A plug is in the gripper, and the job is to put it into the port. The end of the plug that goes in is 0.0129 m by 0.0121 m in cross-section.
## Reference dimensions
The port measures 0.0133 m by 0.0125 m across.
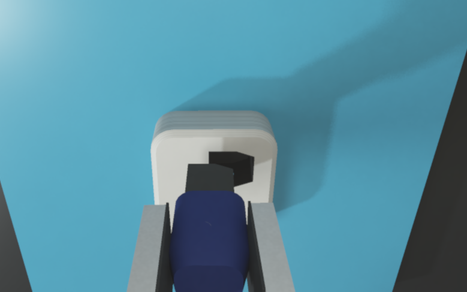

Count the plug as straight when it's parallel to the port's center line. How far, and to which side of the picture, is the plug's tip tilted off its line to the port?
2° to the right

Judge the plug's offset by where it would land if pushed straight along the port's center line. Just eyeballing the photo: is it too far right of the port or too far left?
It's too far left.

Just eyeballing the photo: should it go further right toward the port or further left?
It should go further right.

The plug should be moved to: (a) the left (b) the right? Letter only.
b

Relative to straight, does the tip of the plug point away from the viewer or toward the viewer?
toward

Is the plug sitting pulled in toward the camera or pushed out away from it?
Pulled in toward the camera, 1.4 mm.

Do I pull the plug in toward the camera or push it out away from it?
Push it out away from the camera, 1.4 mm.
